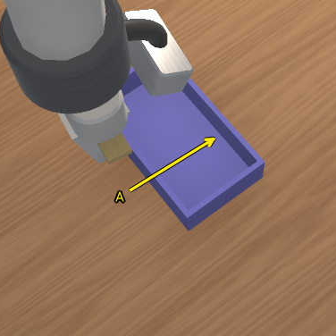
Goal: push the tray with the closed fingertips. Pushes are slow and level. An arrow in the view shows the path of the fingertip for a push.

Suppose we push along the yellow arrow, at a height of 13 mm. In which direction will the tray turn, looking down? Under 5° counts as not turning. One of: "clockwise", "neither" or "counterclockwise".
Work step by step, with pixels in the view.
The push goes from (130, 190) to (213, 138).
In the view, it goes mostly right.
The center of mass is at (175, 138).
The push's line passes below the center of mass.
Pushing right, below the center of mass, turns it counterclockwise.
Answer: counterclockwise
